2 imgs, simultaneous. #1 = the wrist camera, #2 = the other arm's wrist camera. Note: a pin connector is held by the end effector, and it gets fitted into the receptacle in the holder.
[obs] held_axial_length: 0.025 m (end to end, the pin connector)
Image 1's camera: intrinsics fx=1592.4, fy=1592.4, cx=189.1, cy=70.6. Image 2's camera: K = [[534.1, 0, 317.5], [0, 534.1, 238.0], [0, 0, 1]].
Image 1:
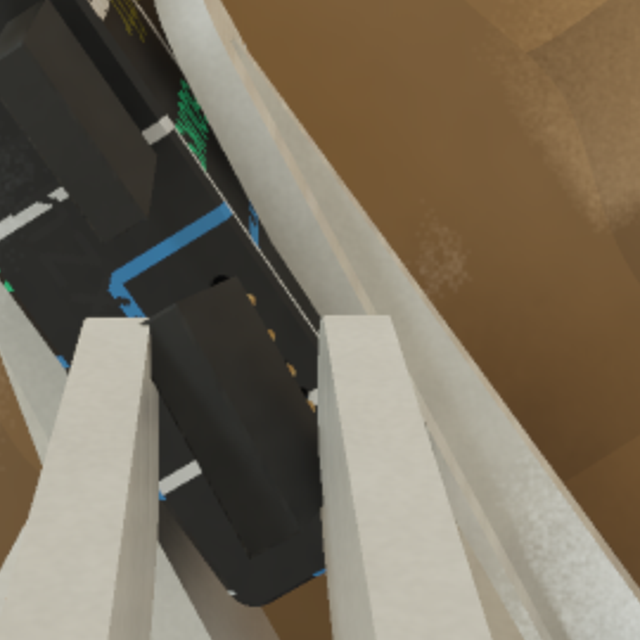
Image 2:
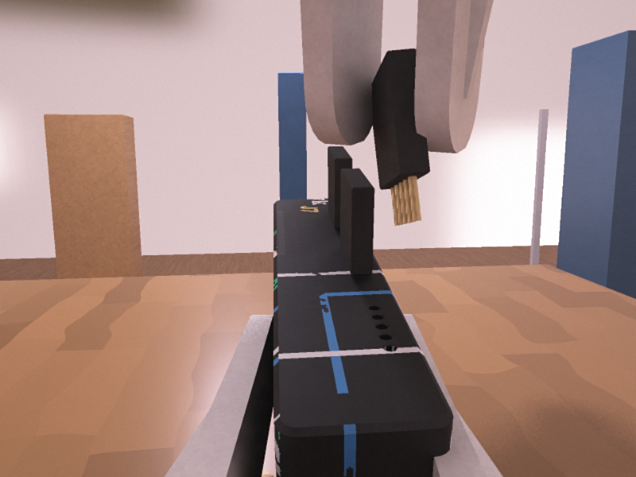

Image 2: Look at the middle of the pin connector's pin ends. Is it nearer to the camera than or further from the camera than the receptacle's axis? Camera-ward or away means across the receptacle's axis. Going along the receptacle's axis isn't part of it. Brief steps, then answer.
Image 2: tip at (407, 223), receptacle at (381, 326)
Image 1: tip at (287, 372), receptacle at (260, 342)
Let g be the gap along the axis, d the offset away from image 2's camera, and s the offset to the right in image 2
s ≈ 3.5 mm
In image 2 it looks 16.8 mm out along the axis: 0.88 g + 0.47 d - 0.01 s = 16.8
In image 1 it looks 2.7 mm out along the axis: 0.4 g - 0.87 d - 0.27 s = 2.7
Solving: g = 17.2 mm, d = 3.7 mm
Answer: Further
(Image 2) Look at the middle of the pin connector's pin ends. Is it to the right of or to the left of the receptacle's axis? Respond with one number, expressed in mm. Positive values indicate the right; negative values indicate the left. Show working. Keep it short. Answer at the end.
Tip at (407, 223), receptacle at (381, 326)
Gap along the axis ≈ 17.1 mm
Pushed straight in, it lands at (402, 317)
Its miss has a component of 20.6 px to the right
Scale that way ≈ 5.91 px/mm
Offset = 20.6 / 5.91 = 3.5 mm
Answer: 3.5
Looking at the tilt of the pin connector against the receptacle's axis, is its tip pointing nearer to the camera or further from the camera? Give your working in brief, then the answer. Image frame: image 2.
If it were straight, the pin connector would be seen about 73° from end-on
It's seen about 92° from end-on
Its back end leans 92 - 73 = 19° further from the camera, so its tip points nearer to the camera
Answer: Nearer
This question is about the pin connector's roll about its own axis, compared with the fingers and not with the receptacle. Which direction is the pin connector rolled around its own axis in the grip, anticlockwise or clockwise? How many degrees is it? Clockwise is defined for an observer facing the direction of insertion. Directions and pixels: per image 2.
Anticlockwise, 30°
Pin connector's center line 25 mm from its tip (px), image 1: (212, 430)
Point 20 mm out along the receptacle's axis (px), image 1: (265, 437)
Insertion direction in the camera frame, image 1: [0.02, -0.24, 0.97]
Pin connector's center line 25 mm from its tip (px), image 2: (390, 71)
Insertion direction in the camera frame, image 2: [0.01, 0.94, 0.33]
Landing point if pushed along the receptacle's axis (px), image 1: (281, 297)
